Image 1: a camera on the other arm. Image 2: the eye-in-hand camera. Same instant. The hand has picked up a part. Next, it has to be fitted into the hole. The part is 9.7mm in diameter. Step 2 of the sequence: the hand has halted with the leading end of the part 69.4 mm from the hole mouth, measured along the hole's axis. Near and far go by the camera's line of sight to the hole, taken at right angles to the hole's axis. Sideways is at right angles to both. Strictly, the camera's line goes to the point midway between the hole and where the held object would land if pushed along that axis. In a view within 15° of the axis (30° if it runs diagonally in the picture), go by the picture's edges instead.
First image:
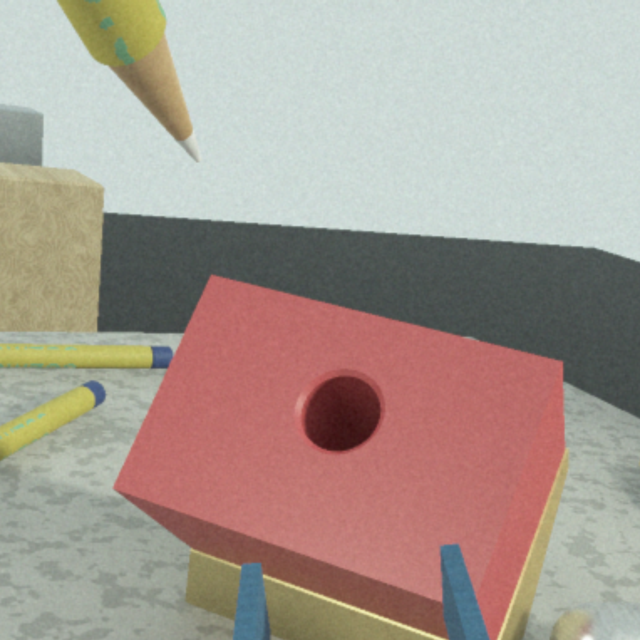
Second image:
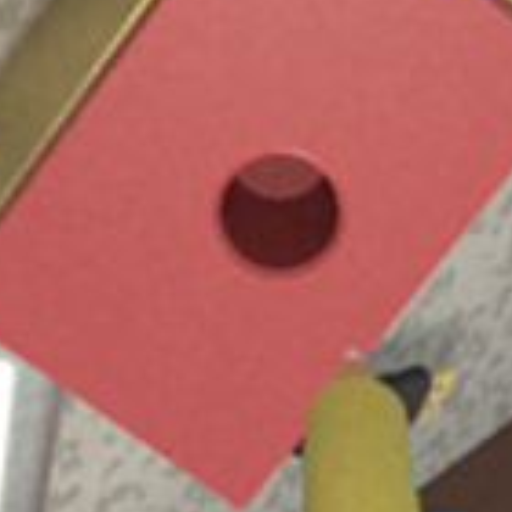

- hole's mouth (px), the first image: (339, 411)
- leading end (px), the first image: (198, 159)
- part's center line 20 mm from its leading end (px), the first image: (136, 50)
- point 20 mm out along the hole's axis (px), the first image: (314, 365)
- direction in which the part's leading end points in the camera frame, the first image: [0.23, 0.30, 0.92]
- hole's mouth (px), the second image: (279, 214)
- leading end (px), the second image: (351, 353)
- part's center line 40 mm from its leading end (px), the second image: (360, 491)
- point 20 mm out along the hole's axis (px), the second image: (280, 250)
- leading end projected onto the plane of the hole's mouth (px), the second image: (334, 202)
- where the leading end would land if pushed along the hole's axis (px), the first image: (322, 382)

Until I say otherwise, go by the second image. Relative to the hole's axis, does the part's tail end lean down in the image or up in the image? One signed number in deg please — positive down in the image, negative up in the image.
0

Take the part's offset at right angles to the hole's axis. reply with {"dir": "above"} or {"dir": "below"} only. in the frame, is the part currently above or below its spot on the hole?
{"dir": "above"}

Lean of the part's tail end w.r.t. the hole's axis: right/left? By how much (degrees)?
left, 1°

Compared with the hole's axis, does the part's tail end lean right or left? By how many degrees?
left, 1°
